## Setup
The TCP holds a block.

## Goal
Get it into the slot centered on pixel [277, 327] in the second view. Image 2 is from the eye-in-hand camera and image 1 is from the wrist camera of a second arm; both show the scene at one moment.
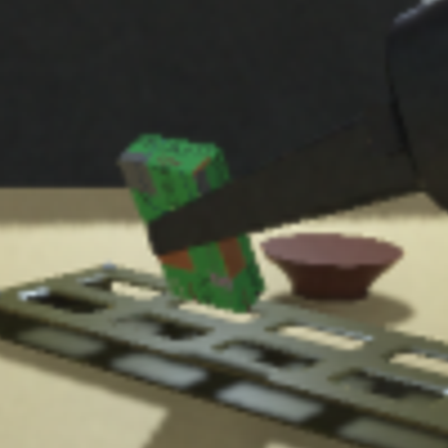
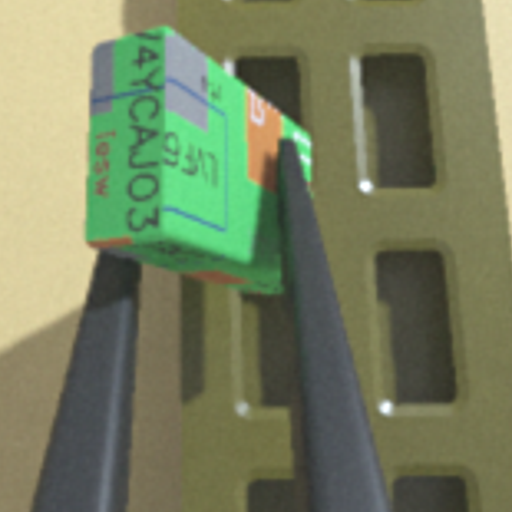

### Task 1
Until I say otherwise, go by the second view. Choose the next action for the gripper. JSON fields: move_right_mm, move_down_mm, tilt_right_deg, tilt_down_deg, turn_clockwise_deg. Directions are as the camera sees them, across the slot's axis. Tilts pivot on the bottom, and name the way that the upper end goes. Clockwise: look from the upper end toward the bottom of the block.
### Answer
{"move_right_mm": 0.4, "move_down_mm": 18.7, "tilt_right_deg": 28, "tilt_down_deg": -1, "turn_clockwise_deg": -1}
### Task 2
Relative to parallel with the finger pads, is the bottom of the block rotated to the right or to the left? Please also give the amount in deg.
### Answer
28 degrees right
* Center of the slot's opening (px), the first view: [268, 353]
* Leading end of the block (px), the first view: [219, 293]
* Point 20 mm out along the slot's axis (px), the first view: [270, 287]
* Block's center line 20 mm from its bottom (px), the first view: [199, 240]
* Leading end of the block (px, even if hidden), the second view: [279, 213]
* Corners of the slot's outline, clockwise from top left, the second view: [239, 252], [309, 251], [318, 407], [243, 408]
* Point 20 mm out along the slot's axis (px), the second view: [287, 314]
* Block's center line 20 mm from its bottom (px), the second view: [229, 187]
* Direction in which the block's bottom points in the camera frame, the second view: [0.47, 0.23, 0.85]
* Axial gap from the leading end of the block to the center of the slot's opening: 14.5 mm
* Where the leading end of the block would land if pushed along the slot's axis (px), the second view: [273, 231]
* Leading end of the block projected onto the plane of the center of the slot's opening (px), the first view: [218, 340]
